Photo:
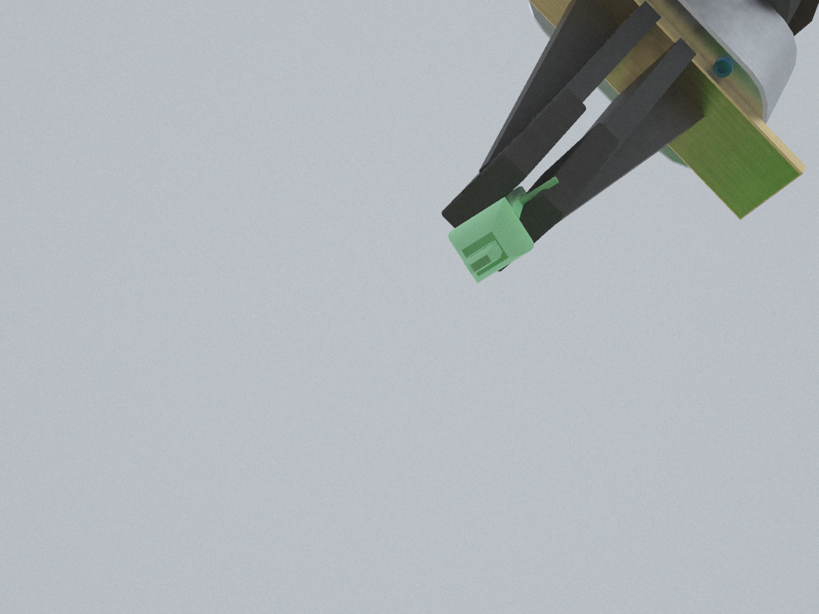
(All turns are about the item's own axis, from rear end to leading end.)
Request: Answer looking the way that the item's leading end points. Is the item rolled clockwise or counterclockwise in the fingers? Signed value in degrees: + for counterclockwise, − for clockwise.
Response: 12
